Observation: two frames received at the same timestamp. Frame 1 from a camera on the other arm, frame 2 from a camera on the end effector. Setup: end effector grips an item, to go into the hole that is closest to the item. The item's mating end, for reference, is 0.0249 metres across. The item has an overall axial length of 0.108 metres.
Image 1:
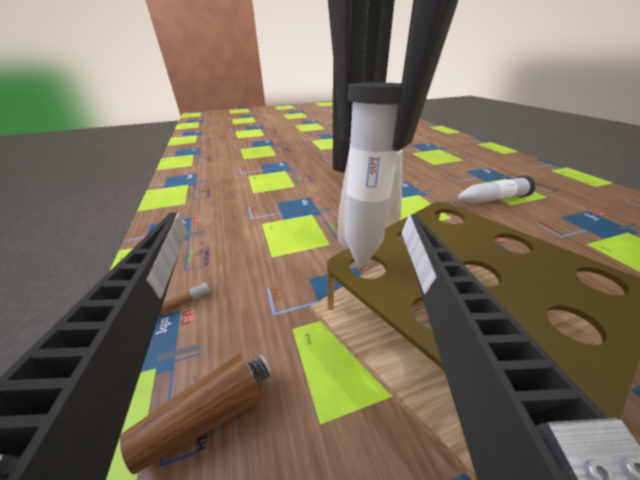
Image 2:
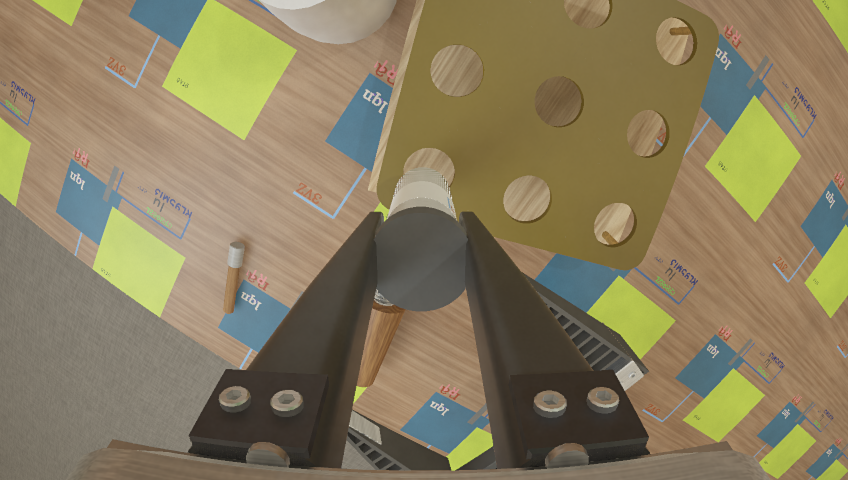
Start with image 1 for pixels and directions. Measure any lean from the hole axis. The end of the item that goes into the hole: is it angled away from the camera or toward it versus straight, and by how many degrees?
Toward the camera, 2°
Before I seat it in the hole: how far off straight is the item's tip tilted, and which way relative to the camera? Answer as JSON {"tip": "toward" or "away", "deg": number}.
{"tip": "toward", "deg": 2}
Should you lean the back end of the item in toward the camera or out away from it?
toward
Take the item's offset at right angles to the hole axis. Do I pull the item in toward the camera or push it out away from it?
Push it out away from the camera, 3.0 mm.
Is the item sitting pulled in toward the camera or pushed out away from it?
Pulled in toward the camera, 3.0 mm.
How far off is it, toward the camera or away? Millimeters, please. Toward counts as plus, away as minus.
+3.0 mm
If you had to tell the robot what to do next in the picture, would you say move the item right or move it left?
I'd say move it right.
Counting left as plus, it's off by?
4.8 mm
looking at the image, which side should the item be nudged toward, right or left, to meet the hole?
right
